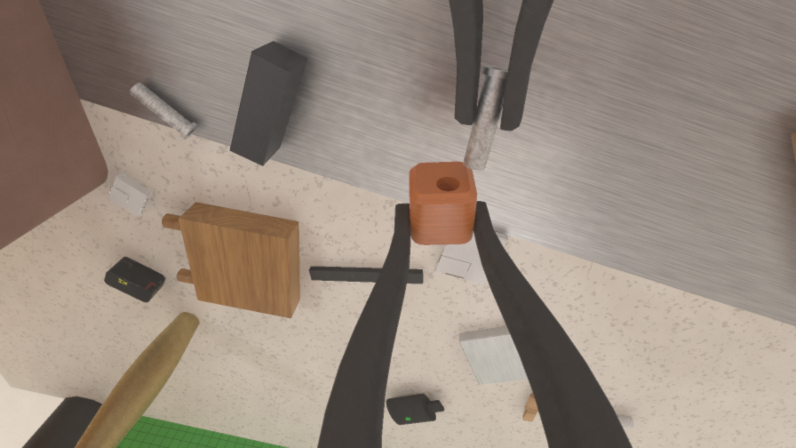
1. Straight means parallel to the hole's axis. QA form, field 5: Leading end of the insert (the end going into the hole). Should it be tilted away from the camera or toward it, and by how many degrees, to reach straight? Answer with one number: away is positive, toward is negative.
16°

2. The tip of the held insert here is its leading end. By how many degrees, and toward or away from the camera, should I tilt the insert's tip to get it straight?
16 degrees, away from the camera.

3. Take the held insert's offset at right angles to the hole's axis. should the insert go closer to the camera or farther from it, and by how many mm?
closer to the camera, 5.7 mm

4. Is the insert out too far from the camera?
Yes

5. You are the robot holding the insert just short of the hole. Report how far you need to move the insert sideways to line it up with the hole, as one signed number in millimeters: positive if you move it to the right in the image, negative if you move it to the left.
-8.2 mm

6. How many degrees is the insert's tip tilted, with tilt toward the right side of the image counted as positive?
-9°

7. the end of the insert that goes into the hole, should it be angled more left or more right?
right

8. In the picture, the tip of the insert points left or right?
left
